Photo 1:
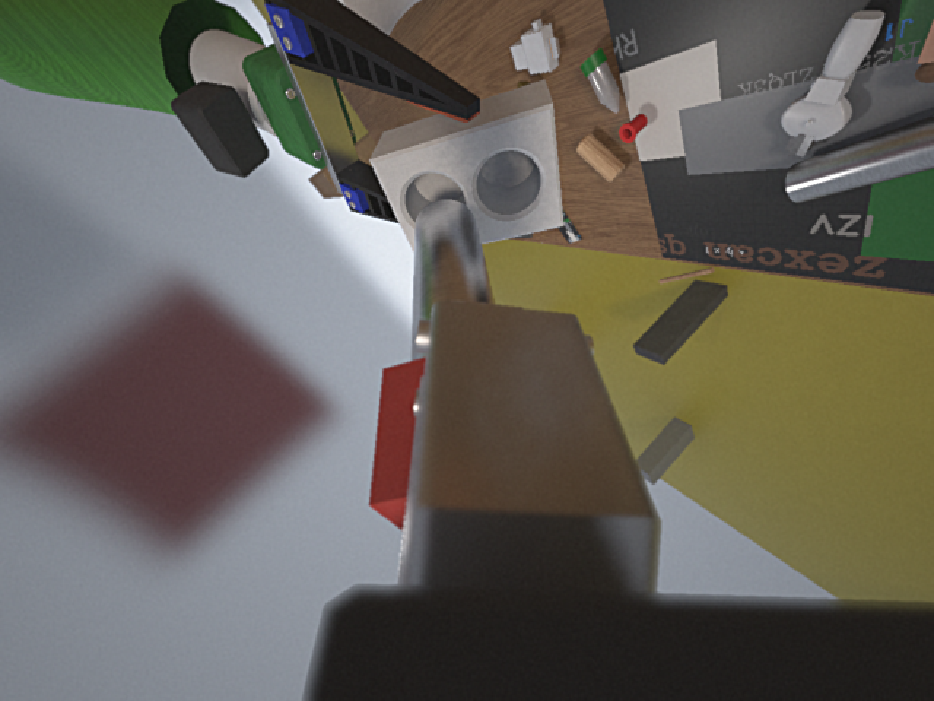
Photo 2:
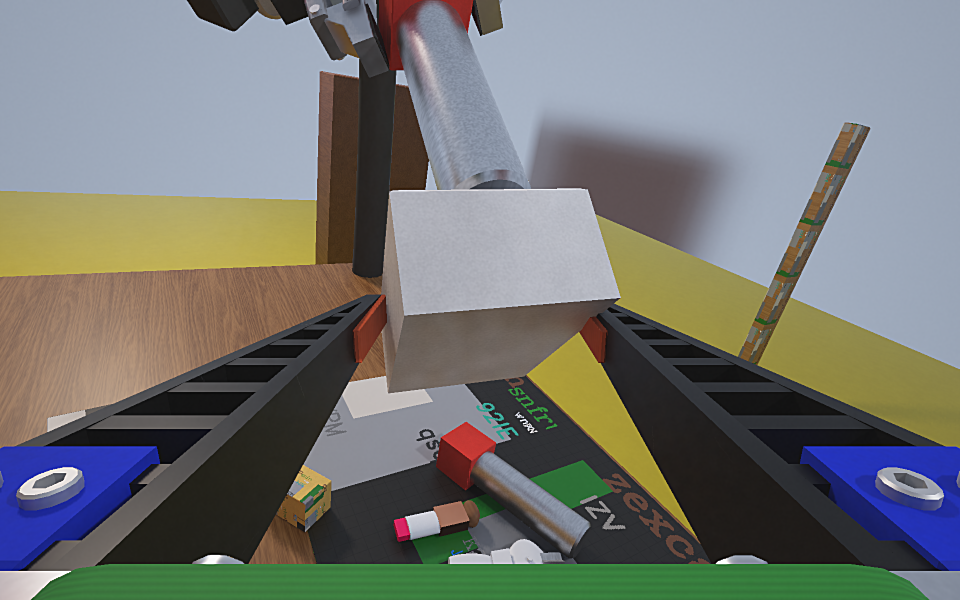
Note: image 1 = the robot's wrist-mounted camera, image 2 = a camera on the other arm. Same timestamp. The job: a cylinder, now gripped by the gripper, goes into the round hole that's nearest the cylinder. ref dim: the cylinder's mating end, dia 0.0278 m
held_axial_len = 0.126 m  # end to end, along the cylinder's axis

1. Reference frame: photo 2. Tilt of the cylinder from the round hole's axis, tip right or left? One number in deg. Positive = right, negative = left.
5.5

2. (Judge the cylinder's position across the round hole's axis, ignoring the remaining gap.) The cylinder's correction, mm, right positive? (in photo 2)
-4.9 mm
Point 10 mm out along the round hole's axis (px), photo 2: [471, 199]
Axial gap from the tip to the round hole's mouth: 9.3 mm
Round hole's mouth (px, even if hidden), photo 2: [476, 228]
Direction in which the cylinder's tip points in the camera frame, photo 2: [0.25, 0.84, -0.48]
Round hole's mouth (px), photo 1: [434, 206]
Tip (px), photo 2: [489, 208]

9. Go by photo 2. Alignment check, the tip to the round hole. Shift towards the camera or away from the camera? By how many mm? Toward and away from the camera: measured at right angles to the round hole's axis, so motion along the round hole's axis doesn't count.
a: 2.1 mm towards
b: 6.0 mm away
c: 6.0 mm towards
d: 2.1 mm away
c

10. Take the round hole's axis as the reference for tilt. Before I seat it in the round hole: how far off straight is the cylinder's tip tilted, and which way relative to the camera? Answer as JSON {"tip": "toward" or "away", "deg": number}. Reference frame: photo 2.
{"tip": "toward", "deg": 7.4}

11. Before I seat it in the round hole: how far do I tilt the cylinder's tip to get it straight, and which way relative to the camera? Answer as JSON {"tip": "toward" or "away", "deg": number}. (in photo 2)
{"tip": "away", "deg": 7.4}
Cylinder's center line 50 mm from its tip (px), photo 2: [453, 103]
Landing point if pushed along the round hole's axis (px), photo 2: [495, 234]
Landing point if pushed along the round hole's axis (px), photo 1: [447, 217]
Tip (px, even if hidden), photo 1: [445, 228]
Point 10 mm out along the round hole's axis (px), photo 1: [432, 218]
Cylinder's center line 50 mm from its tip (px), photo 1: [452, 294]

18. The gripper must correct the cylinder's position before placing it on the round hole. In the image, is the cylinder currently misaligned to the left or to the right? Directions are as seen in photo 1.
To the right

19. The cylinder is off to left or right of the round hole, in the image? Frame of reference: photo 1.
Right
